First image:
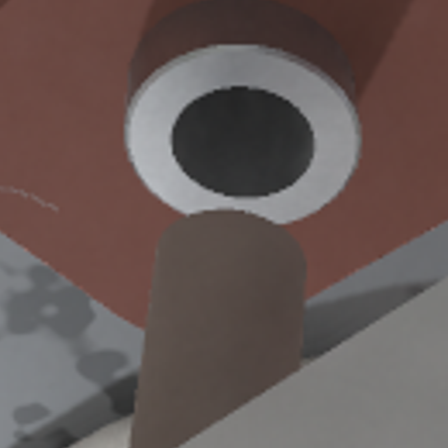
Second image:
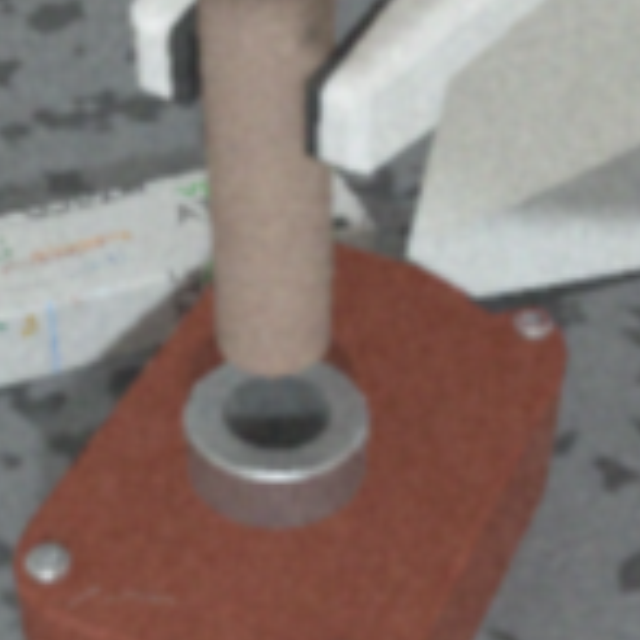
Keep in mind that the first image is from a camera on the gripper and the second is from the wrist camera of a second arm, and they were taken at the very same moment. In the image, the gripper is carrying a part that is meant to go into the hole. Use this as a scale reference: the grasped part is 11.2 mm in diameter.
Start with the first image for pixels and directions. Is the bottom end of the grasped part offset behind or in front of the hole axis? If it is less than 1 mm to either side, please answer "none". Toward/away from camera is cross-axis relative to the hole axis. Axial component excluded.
behind
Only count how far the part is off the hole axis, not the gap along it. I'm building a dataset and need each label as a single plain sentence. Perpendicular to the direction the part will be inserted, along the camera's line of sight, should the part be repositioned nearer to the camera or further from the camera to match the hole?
It should be repositioned nearer to the camera.
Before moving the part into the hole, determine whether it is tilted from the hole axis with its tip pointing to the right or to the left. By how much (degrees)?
4 degrees right
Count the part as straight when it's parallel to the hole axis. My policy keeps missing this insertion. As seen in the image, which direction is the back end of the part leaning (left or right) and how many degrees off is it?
Left, 4 degrees
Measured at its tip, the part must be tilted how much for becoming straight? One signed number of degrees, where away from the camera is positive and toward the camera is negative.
+6°
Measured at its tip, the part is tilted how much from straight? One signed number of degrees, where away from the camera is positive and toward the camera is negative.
-6°
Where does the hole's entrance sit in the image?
[242, 144]
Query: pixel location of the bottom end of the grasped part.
[232, 248]
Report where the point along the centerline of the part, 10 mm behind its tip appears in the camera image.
[222, 354]
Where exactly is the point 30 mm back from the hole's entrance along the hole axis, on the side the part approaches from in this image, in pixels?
[243, 430]
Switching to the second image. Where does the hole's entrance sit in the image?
[276, 411]
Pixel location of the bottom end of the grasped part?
[274, 340]
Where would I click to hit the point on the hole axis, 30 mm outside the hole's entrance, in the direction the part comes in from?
[278, 174]
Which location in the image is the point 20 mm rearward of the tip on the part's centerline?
[270, 191]
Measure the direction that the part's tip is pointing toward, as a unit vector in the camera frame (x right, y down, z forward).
[-0.01, 0.61, 0.79]
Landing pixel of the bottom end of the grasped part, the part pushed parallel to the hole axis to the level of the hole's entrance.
[273, 422]
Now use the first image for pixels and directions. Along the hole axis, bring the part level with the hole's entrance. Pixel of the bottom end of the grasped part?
[231, 156]
